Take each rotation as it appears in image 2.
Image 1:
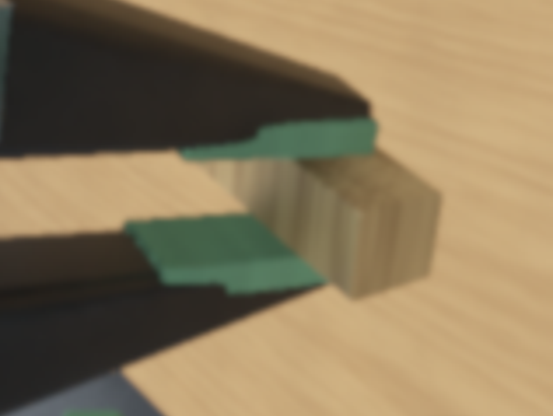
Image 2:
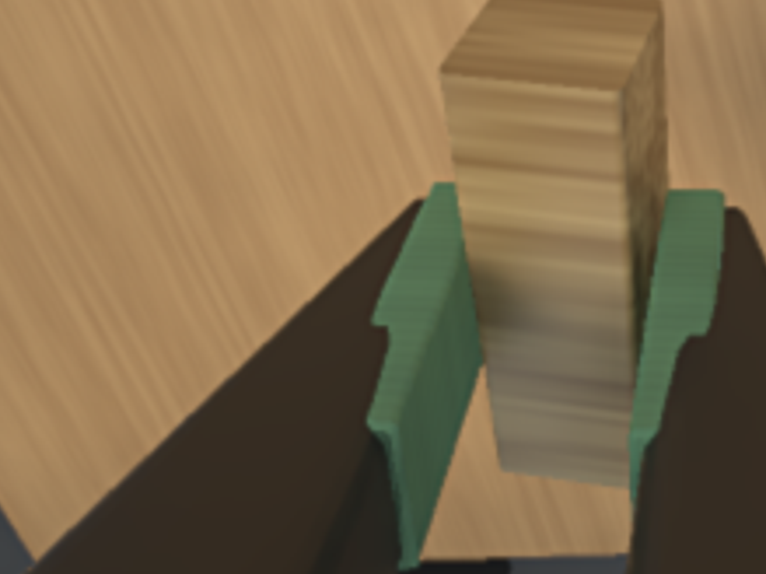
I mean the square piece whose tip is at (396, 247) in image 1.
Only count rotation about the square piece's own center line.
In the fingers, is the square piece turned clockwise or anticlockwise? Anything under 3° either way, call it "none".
Clockwise
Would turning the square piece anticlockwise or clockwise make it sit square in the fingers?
Anticlockwise
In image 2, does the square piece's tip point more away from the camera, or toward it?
Away
